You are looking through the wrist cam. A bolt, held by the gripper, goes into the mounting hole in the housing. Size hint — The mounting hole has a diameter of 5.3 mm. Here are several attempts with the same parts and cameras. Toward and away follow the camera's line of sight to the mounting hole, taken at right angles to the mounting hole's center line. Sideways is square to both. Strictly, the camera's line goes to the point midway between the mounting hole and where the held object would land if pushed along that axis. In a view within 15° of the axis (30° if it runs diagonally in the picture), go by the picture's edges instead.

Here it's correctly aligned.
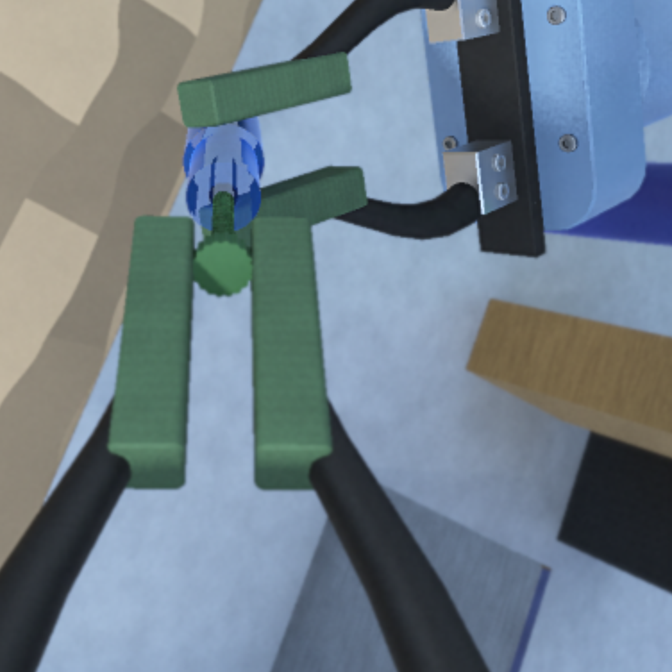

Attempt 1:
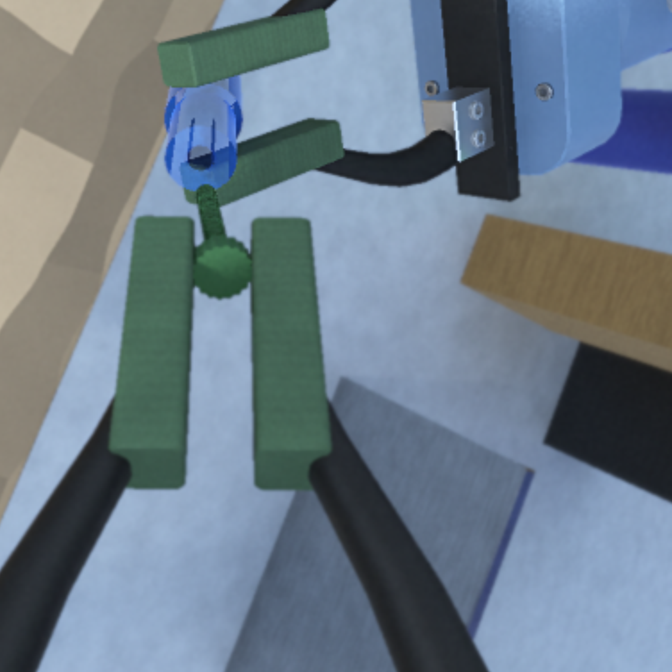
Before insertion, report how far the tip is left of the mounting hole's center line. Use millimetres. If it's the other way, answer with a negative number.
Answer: -1.3

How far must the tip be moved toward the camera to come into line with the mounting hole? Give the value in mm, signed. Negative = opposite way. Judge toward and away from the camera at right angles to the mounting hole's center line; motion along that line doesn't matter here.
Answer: +1.9
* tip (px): (205, 193)

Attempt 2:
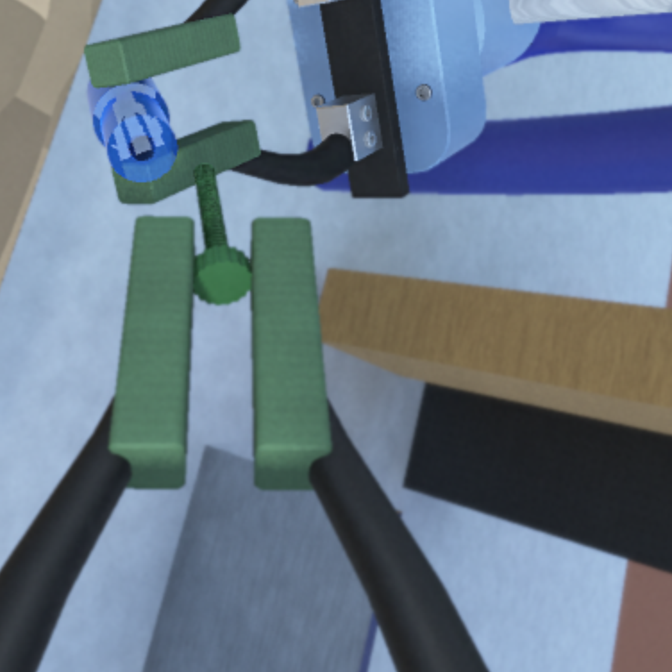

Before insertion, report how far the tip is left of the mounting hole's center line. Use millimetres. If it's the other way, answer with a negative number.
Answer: -8.8
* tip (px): (204, 171)

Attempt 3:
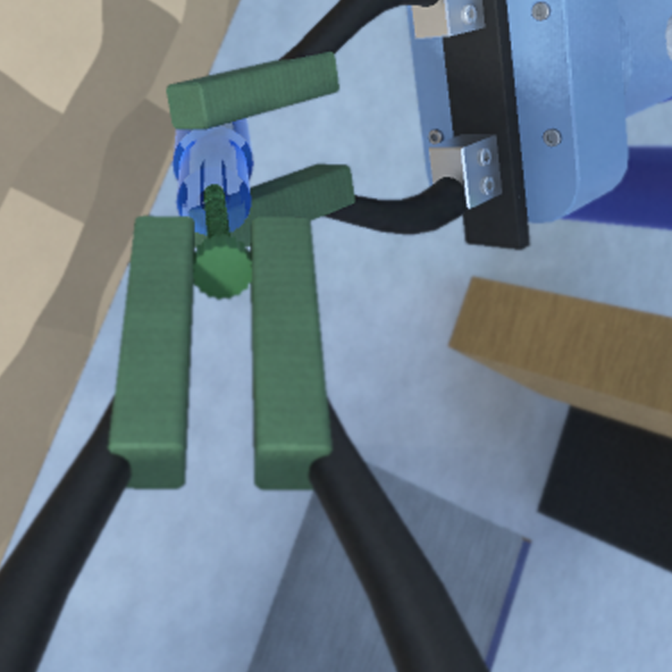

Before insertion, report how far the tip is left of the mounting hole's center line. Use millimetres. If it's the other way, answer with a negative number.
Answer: -0.1

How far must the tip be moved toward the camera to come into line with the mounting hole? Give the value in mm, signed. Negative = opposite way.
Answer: -2.5
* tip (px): (214, 193)

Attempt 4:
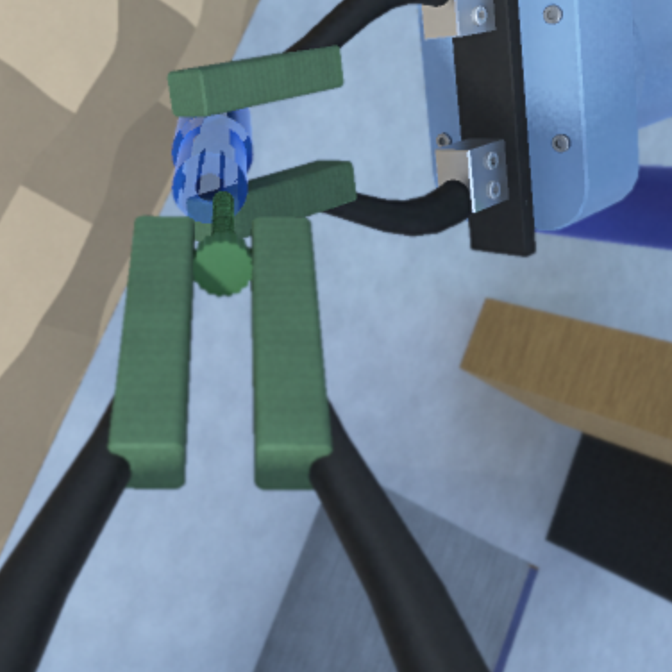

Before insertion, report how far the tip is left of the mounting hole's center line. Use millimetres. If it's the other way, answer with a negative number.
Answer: -2.7

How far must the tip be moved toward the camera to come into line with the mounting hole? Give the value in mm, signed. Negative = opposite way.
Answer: +1.7
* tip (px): (223, 200)

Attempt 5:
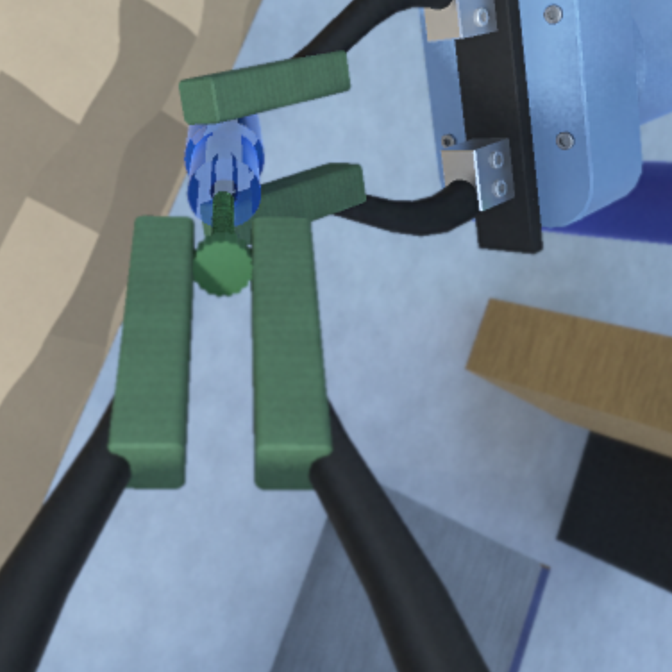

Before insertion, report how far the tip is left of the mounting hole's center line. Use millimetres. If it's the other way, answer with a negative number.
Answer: +0.1

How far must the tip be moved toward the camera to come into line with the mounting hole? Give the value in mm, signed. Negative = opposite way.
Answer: -0.1
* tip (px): (223, 200)

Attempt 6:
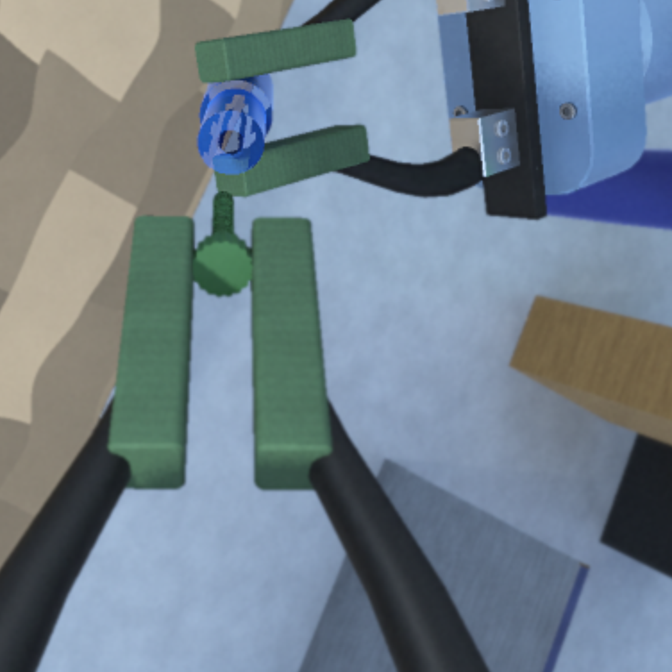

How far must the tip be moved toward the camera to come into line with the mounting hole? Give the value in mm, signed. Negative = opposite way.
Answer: +3.8
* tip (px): (223, 200)

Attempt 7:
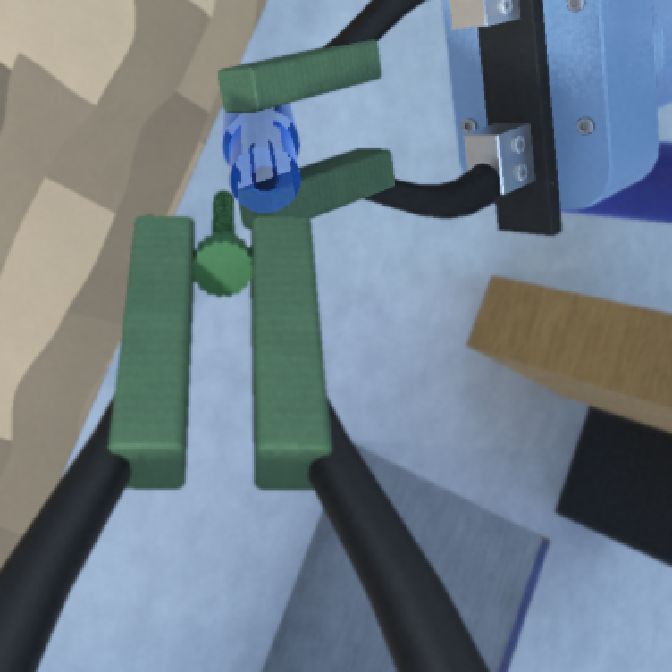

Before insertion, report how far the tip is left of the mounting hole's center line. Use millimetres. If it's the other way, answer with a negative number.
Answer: +8.2

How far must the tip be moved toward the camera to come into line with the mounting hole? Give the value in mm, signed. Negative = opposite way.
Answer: -0.7
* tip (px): (223, 199)
